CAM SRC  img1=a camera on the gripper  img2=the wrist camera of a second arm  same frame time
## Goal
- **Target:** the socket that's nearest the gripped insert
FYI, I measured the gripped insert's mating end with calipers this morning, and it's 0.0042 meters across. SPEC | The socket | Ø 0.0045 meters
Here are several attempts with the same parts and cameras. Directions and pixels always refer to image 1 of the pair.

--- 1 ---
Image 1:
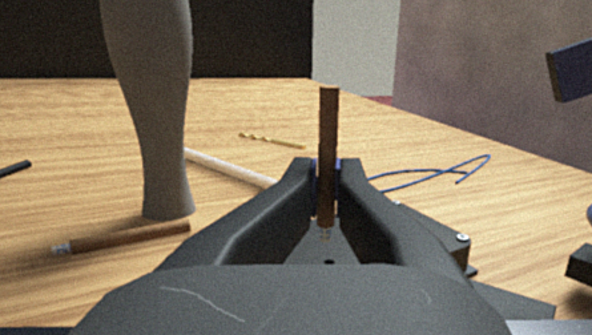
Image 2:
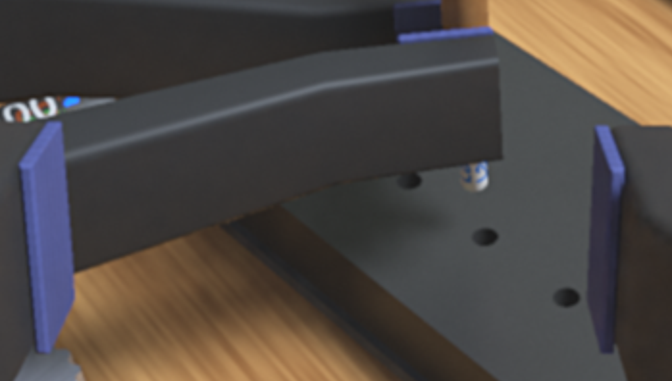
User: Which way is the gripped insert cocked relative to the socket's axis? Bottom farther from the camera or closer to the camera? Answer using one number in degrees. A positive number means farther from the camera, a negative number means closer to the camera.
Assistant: 0
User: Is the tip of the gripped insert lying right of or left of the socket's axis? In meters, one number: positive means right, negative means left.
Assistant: -0.0020
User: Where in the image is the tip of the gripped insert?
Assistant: (325, 240)
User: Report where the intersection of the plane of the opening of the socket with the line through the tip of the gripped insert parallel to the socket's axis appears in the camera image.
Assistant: (324, 263)

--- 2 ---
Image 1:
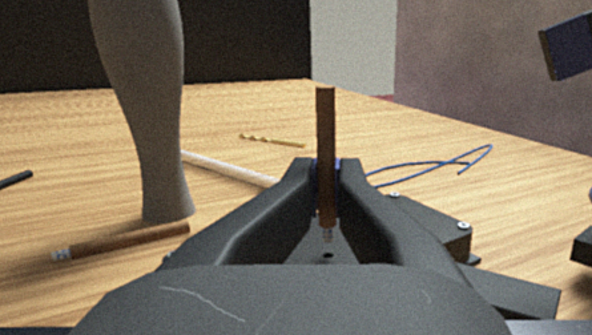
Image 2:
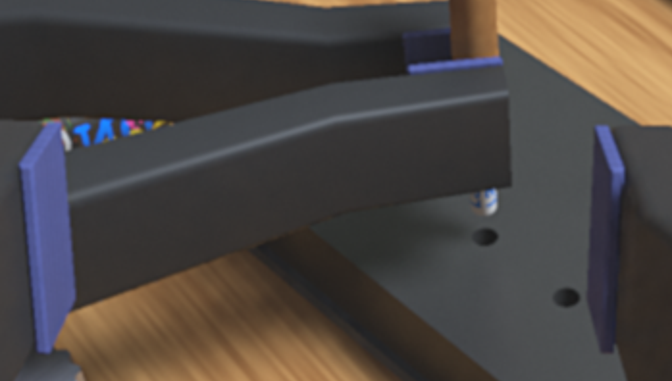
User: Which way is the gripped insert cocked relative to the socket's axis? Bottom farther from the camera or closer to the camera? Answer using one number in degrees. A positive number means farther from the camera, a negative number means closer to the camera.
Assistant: 0
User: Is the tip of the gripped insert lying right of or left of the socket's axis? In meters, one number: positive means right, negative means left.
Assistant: 0.0000
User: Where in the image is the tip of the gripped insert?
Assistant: (327, 240)
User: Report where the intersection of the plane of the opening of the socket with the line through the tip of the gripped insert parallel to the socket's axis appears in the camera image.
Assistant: (328, 255)

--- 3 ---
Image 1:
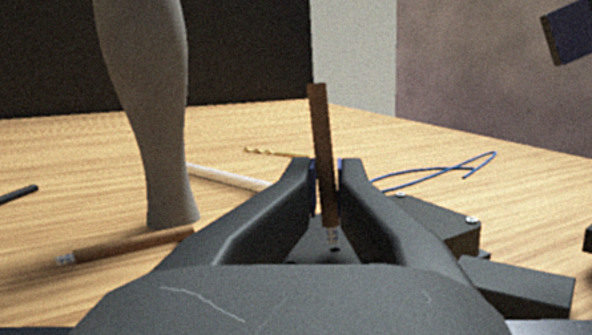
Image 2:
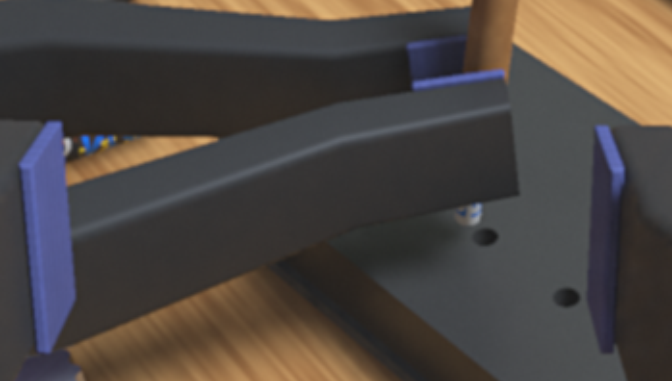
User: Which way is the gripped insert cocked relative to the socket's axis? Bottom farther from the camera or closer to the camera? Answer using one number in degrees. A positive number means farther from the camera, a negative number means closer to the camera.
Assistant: -9
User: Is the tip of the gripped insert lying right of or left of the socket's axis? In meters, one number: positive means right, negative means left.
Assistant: -0.0007
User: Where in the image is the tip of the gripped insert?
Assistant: (333, 243)
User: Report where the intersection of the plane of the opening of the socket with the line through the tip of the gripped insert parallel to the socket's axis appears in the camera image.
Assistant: (333, 252)

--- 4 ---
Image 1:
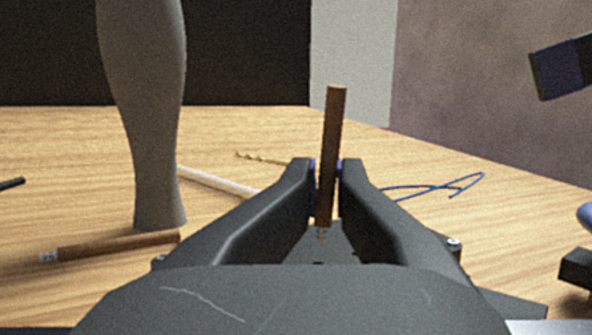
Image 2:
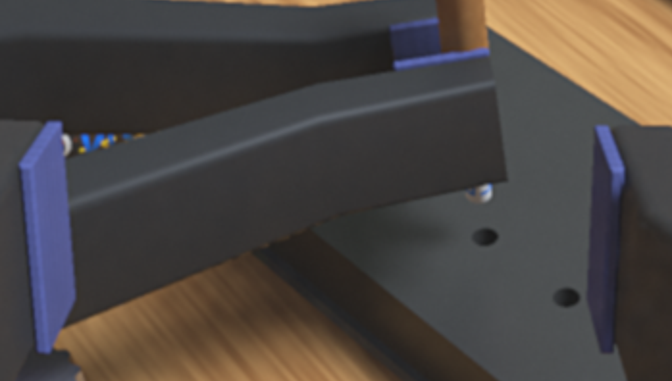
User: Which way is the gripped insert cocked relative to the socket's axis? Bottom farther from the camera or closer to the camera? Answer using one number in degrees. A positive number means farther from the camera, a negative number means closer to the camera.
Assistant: 2
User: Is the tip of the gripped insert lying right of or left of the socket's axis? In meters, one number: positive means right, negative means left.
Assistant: 0.0010
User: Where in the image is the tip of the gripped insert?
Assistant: (320, 240)
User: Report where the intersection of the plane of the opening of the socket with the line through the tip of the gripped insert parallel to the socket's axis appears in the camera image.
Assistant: (320, 265)
